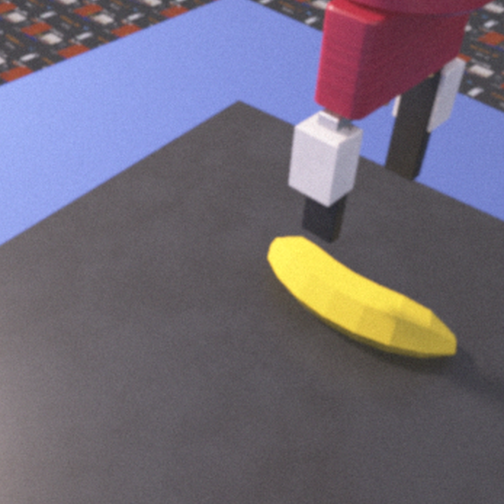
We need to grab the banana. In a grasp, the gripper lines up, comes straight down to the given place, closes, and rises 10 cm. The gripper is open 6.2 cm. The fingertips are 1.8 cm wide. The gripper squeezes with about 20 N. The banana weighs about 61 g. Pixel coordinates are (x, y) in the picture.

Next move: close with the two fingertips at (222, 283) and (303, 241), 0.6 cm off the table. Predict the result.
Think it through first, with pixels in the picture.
Way in: clear.
The fingers overlap it by 1.7 cm from their tips.
Width at the pads: 2.4 cm
Once gripped, the pads press on it about 5° from head-on.
Weight: about 61 g
Center of mass: (346, 296), 5.0 cm horizontally from the middle of where it's gripped
The pads can hold that.
Answer: It's held firmly, and lifts cleanly.
